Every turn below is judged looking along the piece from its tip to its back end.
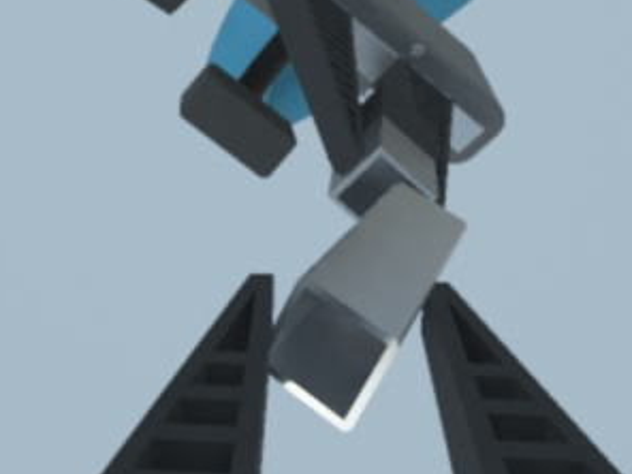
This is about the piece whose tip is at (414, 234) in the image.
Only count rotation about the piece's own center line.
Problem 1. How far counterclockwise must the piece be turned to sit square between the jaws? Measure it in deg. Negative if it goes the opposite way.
-25
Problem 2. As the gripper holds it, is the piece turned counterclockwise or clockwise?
Counterclockwise
